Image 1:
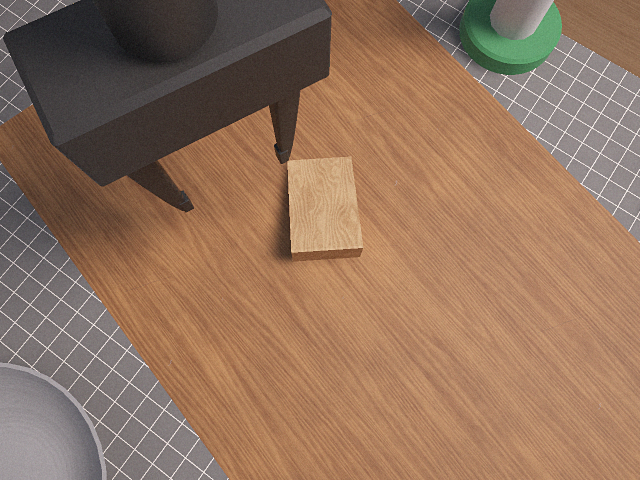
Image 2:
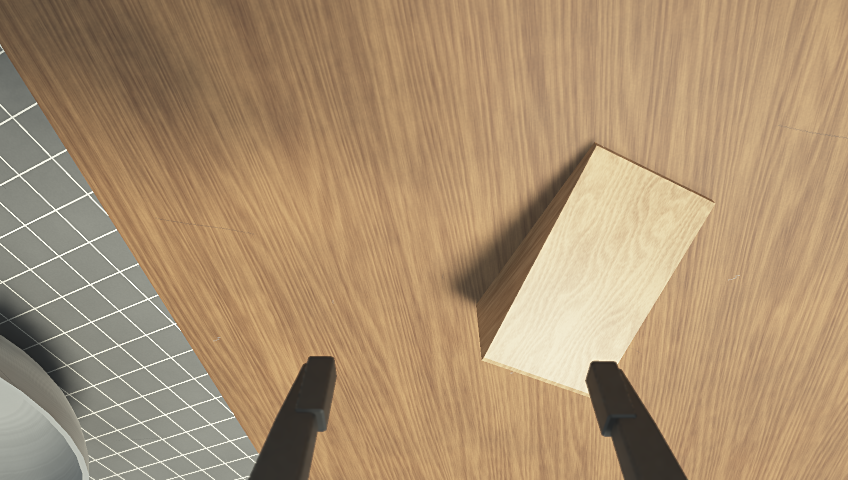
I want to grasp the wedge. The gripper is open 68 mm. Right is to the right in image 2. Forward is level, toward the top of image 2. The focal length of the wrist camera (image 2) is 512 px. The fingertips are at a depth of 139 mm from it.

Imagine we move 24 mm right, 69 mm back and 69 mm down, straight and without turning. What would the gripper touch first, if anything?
The wedge

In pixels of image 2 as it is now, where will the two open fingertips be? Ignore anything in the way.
[425, 350] and [573, 353]
